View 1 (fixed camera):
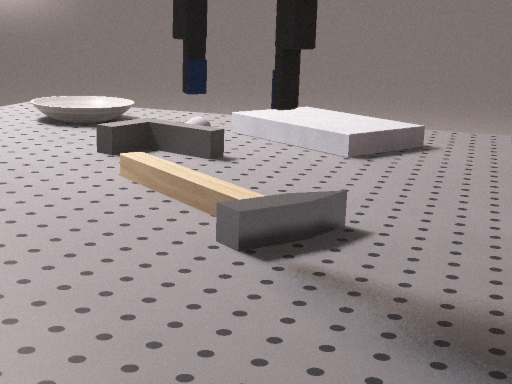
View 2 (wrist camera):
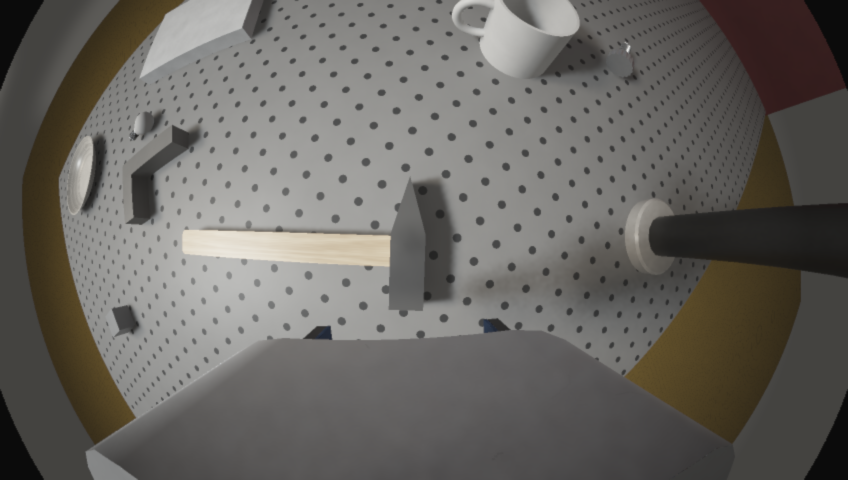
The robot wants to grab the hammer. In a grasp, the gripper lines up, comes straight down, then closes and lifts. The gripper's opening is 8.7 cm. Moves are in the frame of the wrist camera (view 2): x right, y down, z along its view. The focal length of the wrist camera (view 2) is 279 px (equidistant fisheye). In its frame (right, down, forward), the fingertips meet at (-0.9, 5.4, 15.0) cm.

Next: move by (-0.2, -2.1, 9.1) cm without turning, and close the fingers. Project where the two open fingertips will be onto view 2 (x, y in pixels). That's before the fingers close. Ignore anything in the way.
(362, 280) and (460, 275)

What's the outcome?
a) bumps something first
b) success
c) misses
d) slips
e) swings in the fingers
b

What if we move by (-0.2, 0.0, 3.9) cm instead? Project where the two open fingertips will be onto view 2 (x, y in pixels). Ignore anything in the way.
(346, 319) and (469, 314)
